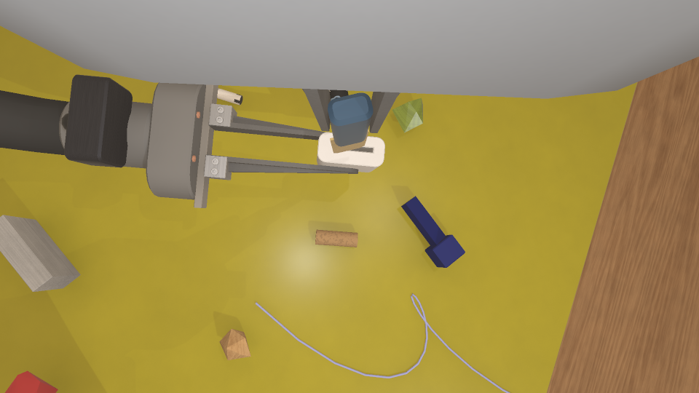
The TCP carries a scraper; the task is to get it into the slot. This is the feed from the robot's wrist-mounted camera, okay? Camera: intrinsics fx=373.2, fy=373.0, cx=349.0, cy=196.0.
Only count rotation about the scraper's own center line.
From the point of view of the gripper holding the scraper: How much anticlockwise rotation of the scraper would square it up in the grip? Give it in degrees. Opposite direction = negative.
-16
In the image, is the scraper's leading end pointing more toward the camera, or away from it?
Away
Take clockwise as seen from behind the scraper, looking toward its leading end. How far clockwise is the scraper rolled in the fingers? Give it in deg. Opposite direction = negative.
-16
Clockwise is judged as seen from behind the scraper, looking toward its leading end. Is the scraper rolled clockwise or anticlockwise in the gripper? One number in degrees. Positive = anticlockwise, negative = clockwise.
+16
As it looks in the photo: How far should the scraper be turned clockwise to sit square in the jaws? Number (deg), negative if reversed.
+16
